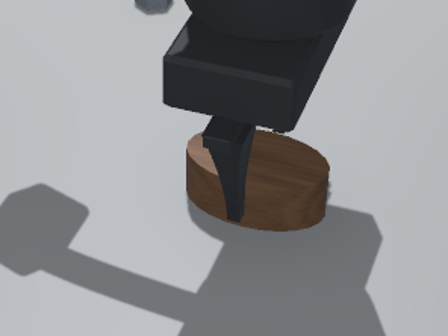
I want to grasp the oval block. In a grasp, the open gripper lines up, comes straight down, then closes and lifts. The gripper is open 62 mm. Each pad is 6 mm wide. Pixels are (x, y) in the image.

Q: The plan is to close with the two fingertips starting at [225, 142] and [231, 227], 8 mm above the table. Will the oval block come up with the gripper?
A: Yes.
